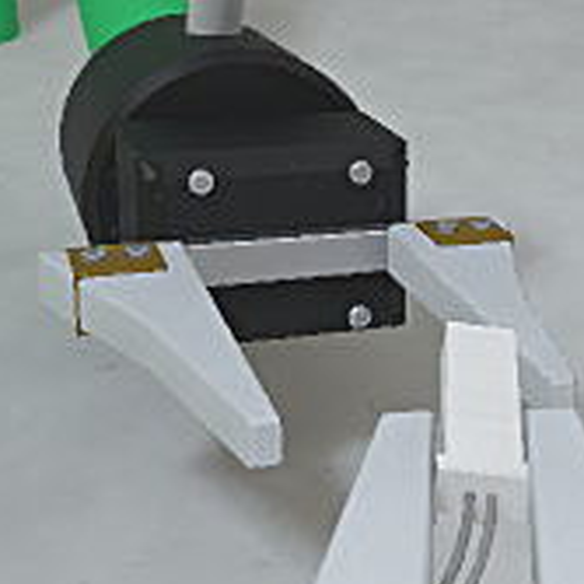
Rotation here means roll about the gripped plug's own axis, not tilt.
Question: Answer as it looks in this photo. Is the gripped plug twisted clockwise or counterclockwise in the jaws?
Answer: Clockwise

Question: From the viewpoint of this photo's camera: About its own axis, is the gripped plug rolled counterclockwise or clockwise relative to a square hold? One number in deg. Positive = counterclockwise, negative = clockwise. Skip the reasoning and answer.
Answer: -10.3
